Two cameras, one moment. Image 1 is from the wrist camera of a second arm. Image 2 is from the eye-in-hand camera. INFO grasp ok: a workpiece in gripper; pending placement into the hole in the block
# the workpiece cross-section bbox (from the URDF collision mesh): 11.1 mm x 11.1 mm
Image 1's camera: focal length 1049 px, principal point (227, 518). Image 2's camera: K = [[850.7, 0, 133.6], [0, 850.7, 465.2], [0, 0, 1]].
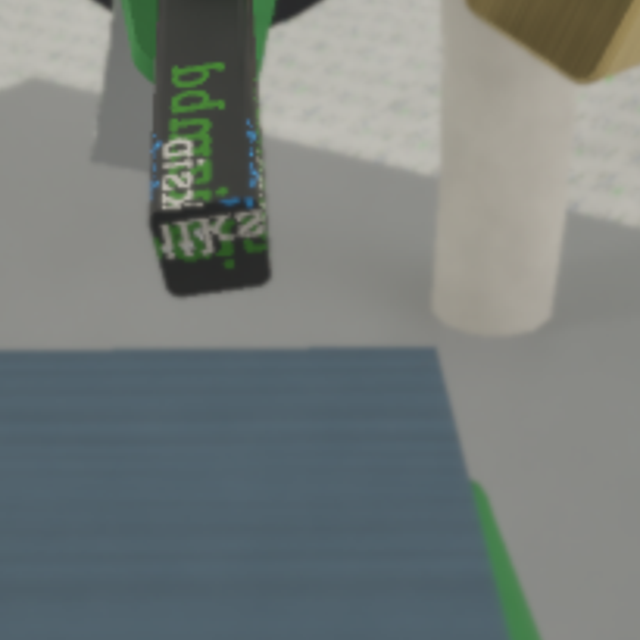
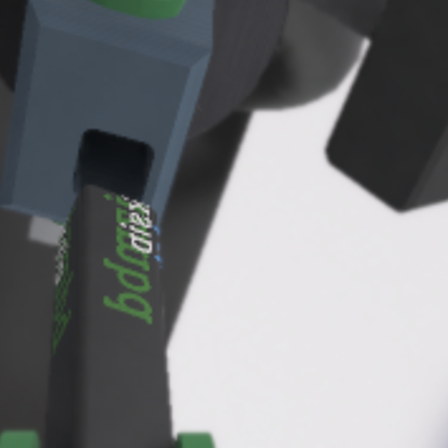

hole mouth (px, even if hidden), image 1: (160, 427)
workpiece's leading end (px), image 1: (211, 250)
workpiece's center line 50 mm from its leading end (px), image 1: (207, 3)
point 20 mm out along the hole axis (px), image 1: (165, 288)
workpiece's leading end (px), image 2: (106, 230)
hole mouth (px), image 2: (112, 170)
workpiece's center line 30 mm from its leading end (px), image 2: (107, 376)
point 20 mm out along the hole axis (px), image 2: (99, 235)
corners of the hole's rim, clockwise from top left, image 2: (83, 125), (157, 145), (138, 212), (69, 193)
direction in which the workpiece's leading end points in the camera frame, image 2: [-0.02, -0.73, 0.68]
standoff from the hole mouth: 2.57 cm
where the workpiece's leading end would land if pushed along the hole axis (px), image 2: (121, 145)
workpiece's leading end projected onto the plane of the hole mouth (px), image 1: (214, 421)

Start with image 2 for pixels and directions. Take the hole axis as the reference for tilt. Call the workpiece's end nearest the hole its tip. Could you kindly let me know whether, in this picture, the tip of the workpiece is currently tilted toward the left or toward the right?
The tip is tilted toward the left.

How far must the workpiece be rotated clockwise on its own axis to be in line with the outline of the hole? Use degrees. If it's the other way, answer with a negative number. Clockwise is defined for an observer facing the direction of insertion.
-10

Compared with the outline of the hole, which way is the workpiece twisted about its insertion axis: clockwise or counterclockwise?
It's twisted clockwise.

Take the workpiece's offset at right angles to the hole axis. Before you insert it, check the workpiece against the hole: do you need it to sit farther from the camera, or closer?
Farther

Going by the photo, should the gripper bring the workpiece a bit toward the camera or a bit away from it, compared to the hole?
A bit away from the camera, 4.4 mm.
